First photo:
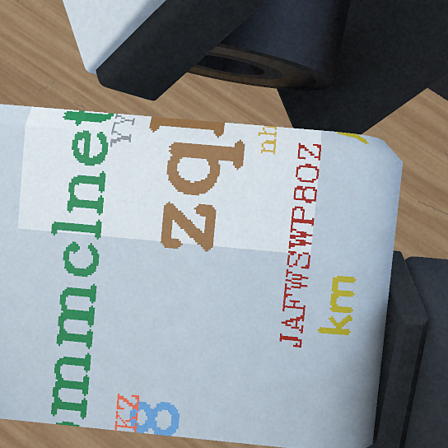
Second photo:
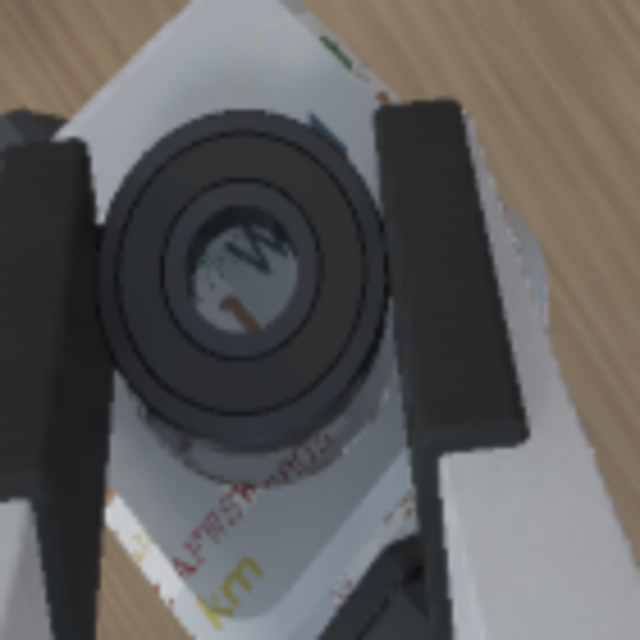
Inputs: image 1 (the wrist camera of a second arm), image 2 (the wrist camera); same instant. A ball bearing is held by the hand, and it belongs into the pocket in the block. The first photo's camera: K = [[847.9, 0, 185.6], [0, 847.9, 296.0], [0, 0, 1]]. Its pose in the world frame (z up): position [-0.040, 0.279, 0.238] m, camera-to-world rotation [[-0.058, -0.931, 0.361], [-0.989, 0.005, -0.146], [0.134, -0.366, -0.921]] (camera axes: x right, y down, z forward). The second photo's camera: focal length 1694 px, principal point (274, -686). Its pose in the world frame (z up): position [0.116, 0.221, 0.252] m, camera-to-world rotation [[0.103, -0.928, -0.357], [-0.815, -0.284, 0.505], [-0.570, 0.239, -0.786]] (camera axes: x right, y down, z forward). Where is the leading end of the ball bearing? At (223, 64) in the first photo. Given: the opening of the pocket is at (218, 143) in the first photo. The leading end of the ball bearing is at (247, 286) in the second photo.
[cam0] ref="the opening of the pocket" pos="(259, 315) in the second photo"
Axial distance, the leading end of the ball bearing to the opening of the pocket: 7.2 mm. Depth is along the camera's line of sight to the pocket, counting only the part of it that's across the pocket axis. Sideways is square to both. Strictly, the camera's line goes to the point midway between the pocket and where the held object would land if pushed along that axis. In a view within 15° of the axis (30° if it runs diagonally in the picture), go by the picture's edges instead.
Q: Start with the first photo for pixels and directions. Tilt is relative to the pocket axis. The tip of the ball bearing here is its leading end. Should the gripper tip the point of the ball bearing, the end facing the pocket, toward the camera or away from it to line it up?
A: Toward the camera
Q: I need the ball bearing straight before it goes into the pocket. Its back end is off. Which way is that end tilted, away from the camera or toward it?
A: Toward the camera.
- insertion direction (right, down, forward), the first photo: [-0.09, 0.99, 0.08]
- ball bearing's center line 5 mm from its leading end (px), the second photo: (243, 273)
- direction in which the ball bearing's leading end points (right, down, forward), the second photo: [0.05, 0.63, 0.78]
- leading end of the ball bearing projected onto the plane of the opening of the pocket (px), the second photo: (257, 314)
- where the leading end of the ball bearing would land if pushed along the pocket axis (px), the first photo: (216, 143)
